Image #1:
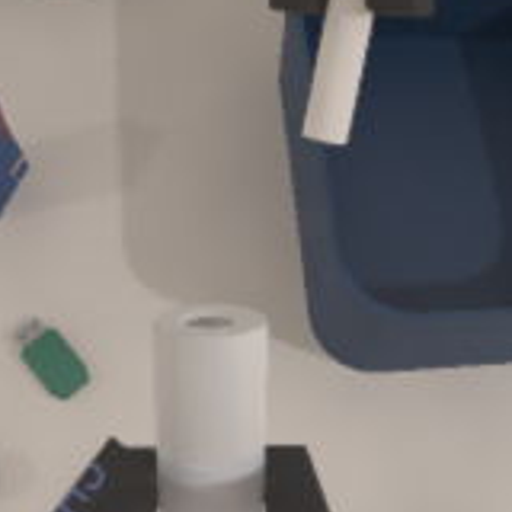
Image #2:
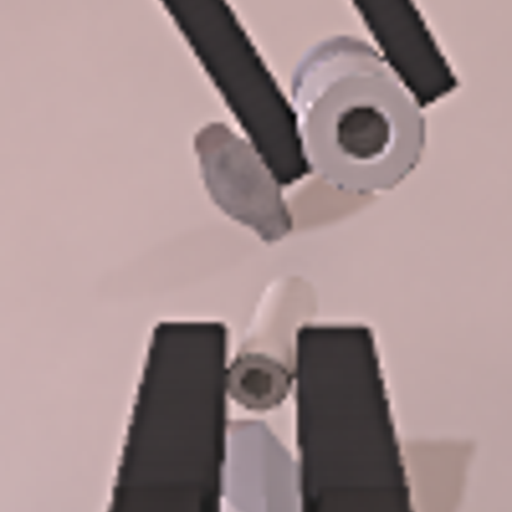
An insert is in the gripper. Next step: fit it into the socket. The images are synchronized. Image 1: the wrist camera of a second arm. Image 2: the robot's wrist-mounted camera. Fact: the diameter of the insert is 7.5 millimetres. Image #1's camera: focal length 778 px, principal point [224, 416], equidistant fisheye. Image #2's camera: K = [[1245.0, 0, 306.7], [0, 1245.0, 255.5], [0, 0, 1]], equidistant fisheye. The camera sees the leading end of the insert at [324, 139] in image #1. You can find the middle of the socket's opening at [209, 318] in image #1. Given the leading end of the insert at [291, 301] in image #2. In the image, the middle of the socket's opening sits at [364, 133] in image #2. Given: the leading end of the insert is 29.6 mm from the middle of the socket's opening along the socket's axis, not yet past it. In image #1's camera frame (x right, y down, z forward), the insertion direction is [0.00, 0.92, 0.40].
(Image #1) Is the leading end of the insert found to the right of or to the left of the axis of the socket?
right

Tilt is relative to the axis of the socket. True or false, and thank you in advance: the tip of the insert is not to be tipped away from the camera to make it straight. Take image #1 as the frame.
True

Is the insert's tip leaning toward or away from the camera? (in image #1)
It's leaning away from the camera.

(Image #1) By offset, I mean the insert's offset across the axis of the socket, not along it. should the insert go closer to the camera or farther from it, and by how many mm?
closer to the camera, 10 mm

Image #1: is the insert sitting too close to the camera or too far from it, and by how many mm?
too far from the camera, 10 mm

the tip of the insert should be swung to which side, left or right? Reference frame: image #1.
right

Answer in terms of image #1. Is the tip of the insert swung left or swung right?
It's swung left.
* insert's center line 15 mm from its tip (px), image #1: [341, 54]
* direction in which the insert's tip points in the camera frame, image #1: [-0.17, 0.87, 0.46]
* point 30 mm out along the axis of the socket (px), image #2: [385, 179]
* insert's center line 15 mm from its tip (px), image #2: [274, 343]
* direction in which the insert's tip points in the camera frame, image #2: [0.13, -0.32, 0.94]
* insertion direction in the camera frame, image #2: [-0.05, -0.30, 0.95]
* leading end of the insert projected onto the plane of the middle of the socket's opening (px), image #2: [283, 239]
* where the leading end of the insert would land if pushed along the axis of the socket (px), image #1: [318, 305]

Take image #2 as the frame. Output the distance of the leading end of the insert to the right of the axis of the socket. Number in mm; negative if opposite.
-13

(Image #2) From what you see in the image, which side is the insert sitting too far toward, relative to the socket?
The left
